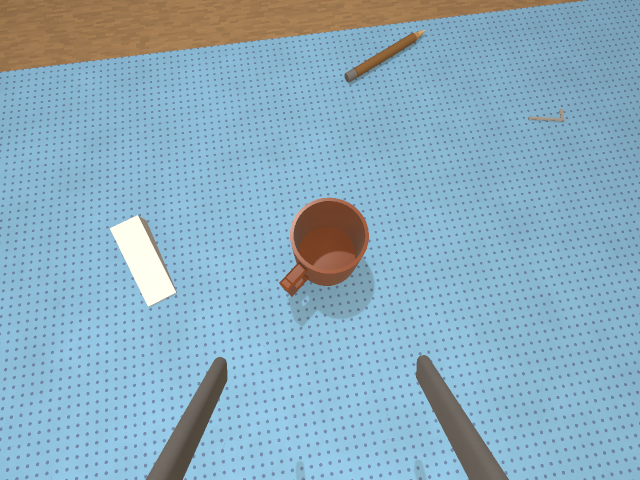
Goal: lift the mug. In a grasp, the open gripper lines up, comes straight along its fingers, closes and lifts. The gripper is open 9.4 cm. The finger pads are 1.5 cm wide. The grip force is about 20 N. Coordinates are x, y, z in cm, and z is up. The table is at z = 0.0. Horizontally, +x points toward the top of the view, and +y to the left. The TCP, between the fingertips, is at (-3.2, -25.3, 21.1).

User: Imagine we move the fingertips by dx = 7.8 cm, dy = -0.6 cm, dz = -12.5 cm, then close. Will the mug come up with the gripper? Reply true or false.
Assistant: false

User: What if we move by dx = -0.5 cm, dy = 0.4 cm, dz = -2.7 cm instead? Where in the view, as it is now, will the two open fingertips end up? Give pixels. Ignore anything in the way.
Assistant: (231, 373) and (394, 371)

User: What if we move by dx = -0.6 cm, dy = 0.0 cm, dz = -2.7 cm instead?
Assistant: (239, 374) and (402, 372)
